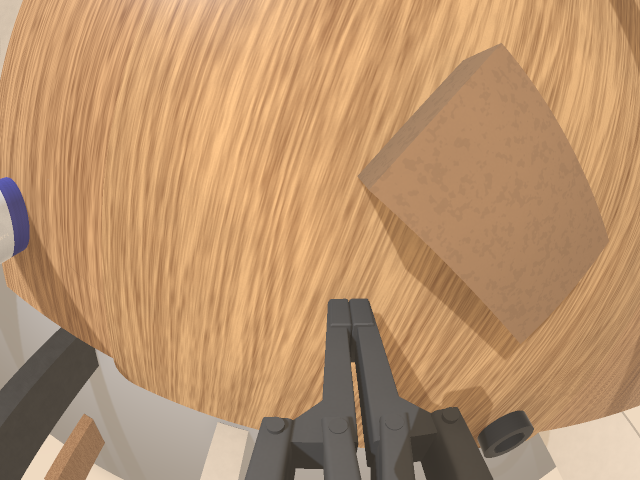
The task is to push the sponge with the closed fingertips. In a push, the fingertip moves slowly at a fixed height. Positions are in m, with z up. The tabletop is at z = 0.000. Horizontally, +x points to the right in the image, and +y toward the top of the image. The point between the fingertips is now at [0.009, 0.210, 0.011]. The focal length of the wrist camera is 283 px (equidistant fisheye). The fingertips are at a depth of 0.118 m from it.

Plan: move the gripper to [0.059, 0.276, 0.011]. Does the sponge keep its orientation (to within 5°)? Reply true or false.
false
